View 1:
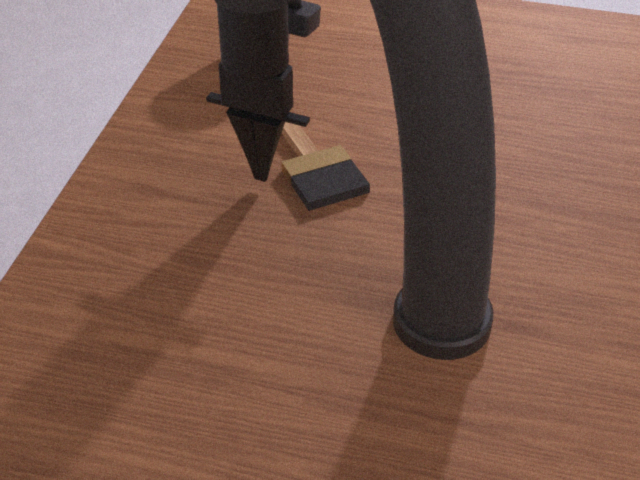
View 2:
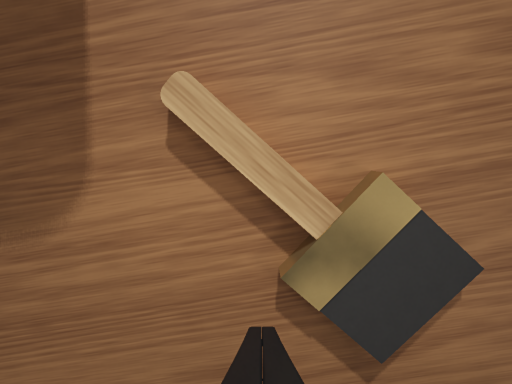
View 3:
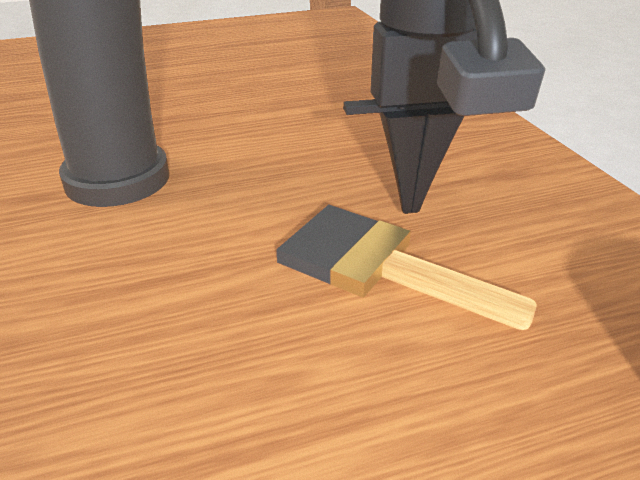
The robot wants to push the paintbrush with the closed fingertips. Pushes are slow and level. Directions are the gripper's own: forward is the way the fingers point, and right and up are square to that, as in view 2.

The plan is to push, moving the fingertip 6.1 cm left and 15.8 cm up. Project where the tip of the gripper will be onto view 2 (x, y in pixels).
[120, 6]

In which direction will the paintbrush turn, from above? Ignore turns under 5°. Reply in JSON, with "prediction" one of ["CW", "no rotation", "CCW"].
{"prediction": "no rotation"}
